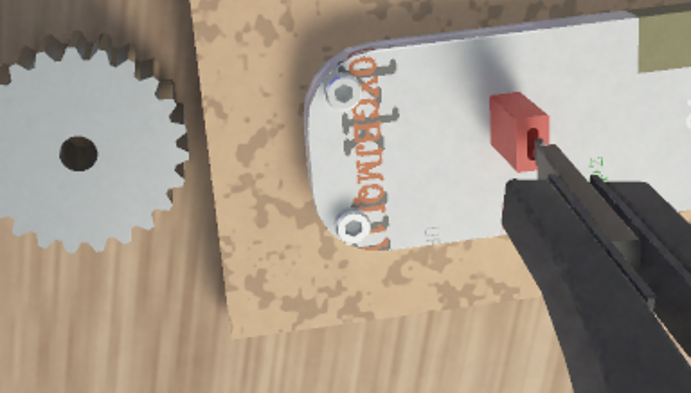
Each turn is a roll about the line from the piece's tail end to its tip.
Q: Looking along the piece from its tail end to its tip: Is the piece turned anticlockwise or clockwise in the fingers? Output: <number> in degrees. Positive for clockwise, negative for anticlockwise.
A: -7
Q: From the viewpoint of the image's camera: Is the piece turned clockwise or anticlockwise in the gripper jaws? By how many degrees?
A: anticlockwise, 7 degrees
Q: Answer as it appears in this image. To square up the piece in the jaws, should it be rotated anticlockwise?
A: no
